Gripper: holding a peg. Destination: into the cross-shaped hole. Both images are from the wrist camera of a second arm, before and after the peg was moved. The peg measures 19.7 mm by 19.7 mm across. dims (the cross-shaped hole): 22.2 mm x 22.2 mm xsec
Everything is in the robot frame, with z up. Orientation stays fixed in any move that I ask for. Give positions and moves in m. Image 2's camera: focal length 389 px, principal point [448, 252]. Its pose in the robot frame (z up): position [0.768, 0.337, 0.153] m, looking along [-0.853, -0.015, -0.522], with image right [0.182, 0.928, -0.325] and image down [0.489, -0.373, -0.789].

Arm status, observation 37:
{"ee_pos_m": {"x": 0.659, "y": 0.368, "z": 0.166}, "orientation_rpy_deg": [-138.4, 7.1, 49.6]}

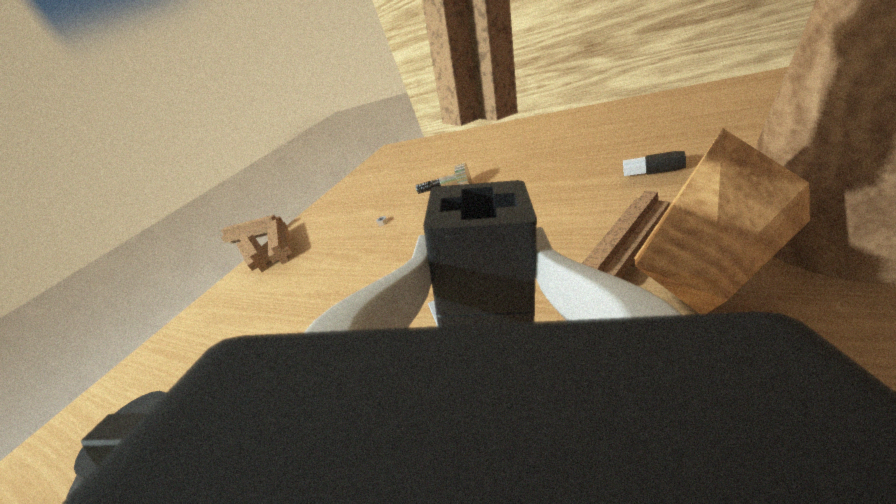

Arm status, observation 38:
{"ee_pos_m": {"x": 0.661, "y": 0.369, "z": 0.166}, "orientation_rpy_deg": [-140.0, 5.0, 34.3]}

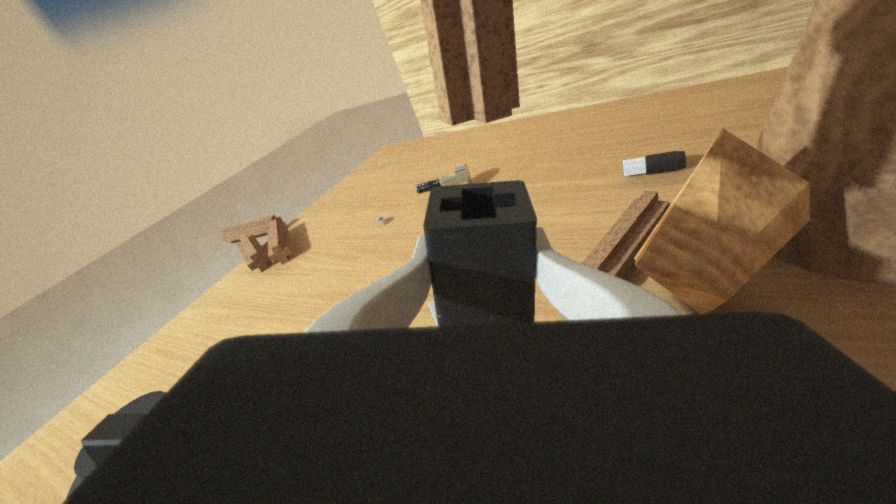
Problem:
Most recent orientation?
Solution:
[-140.0, 5.0, 34.3]

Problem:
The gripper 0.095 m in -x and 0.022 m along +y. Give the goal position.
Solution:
{"x": 0.566, "y": 0.391, "z": 0.166}

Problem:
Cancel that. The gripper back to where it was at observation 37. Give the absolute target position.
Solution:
{"x": 0.659, "y": 0.368, "z": 0.166}
